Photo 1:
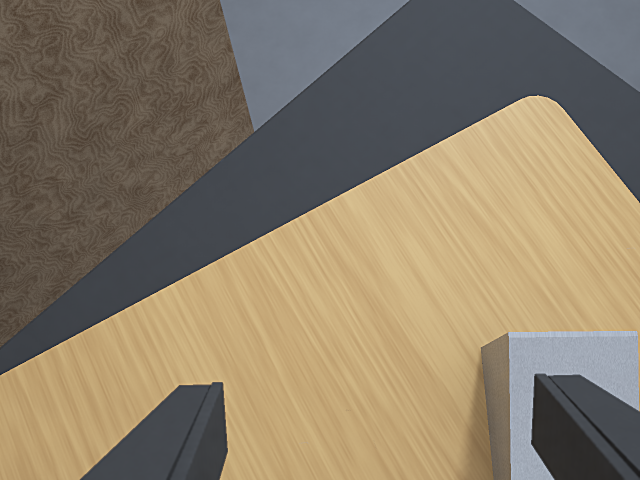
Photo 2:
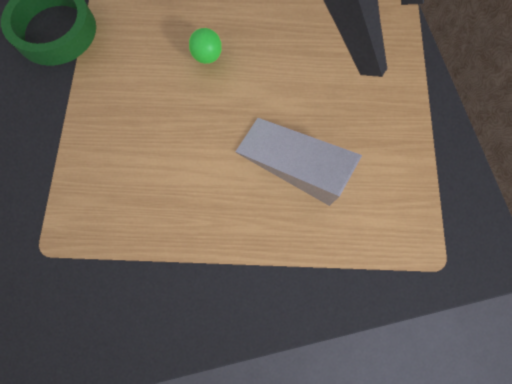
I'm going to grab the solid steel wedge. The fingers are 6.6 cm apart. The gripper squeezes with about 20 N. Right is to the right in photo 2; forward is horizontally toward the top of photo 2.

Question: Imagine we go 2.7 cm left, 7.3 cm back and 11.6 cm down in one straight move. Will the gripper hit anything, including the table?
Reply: Yes
